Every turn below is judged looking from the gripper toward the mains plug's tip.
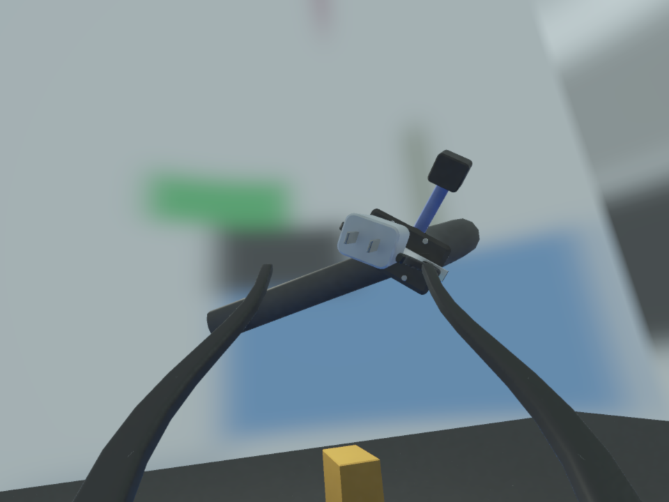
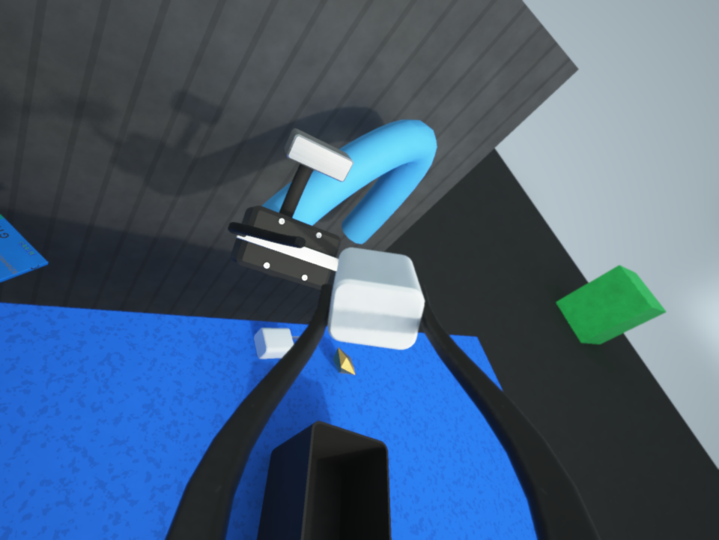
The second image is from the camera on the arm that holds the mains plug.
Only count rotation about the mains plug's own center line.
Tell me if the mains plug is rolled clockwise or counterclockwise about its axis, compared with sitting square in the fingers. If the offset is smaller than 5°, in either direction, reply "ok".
clockwise

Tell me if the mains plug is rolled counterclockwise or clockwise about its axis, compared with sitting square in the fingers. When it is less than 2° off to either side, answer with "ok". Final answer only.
clockwise

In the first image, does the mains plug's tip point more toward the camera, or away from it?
toward
